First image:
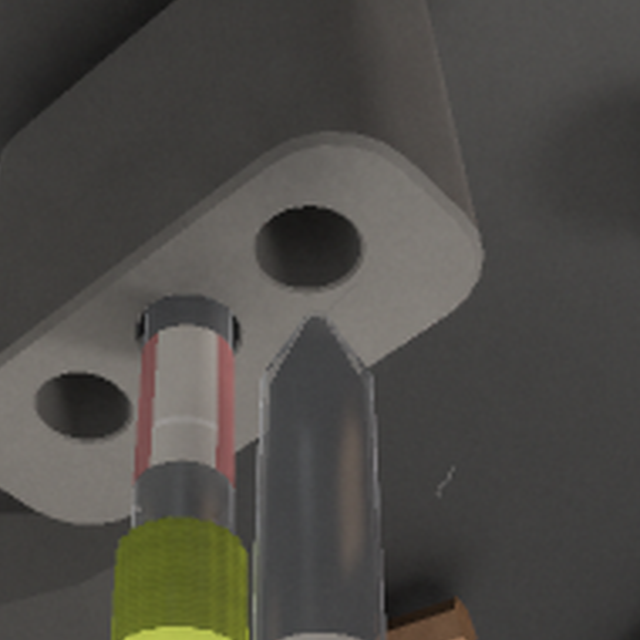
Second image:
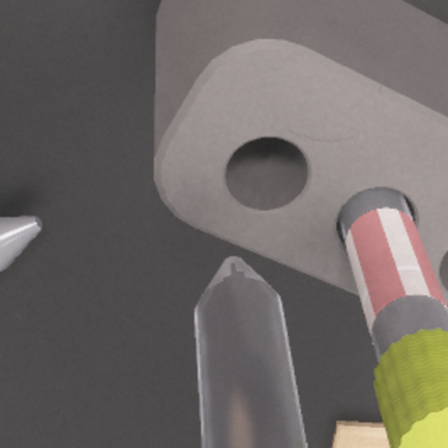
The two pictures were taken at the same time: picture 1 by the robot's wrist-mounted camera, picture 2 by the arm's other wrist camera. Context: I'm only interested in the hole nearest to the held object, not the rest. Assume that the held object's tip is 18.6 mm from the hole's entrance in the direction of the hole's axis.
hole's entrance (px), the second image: [267, 175]
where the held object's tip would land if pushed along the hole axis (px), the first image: [309, 206]
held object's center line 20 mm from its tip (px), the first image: [317, 470]
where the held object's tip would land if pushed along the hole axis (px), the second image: [225, 189]
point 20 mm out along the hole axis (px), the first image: [315, 375]
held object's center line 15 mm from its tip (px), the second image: [242, 344]
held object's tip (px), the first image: [316, 319]
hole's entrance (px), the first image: [307, 250]
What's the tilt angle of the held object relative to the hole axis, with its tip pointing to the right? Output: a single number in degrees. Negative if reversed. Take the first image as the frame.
2.5
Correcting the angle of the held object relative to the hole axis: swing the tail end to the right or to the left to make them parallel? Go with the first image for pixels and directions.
right
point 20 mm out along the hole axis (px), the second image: [281, 254]
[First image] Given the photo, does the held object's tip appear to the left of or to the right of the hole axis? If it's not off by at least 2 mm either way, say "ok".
ok
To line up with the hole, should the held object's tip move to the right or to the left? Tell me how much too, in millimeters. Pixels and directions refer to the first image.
0.4 mm left
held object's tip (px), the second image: [233, 264]
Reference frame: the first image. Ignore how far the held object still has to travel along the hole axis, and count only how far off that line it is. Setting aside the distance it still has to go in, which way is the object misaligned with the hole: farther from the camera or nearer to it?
Nearer
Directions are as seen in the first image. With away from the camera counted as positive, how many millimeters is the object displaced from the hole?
-6.3 mm
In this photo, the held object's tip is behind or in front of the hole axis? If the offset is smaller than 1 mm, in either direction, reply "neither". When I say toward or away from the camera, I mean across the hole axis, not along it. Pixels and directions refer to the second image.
behind
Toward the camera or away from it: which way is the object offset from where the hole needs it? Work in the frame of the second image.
Away
